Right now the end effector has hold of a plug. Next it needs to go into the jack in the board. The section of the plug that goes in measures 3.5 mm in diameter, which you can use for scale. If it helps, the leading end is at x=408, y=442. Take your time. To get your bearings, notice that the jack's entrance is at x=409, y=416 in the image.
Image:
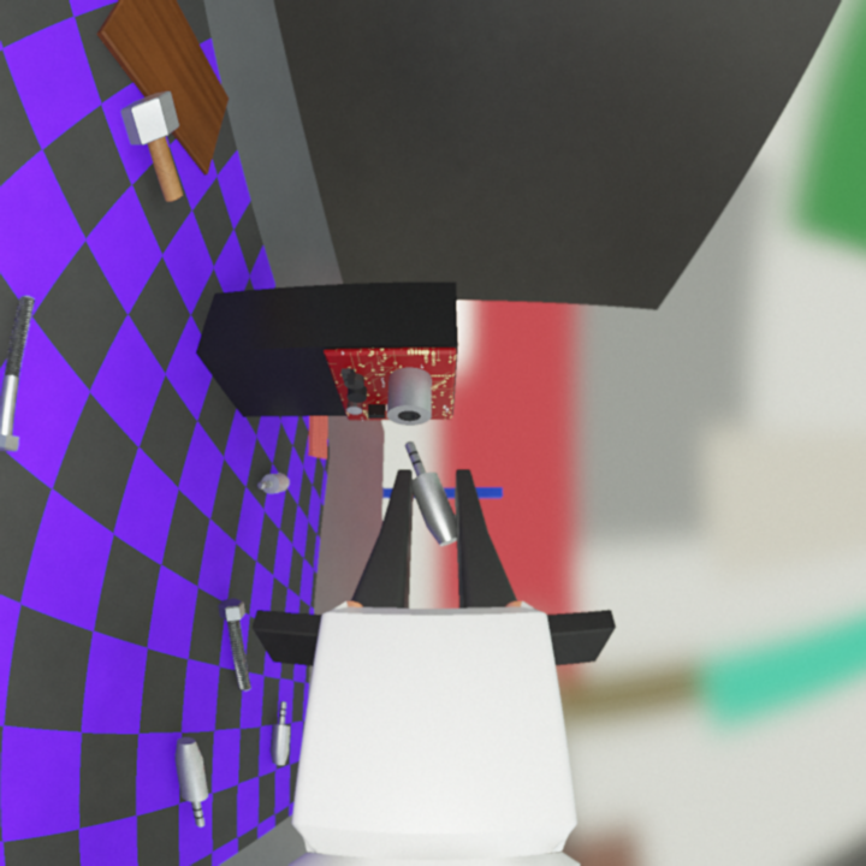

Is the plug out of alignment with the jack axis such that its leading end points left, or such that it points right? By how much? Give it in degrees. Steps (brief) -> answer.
Leading end at x=408, y=442
30 mm back along its center line: x=441, y=523
If it were straight, that would be at x=406, y=530
The difference has a component of 34.5 px right
At about 3.18 px/mm, that's 34.5 / 3.18 = 10.8 mm
Its back end leans asin(10.8 / 30) = 21° that way, so its leading end points left
Answer: left, 21°
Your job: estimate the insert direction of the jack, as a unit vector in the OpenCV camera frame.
[0.00, -0.91, 0.42]
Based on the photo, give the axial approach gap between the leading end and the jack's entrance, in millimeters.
10.2 mm
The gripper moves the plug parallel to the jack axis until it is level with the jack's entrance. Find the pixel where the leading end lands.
x=409, y=415
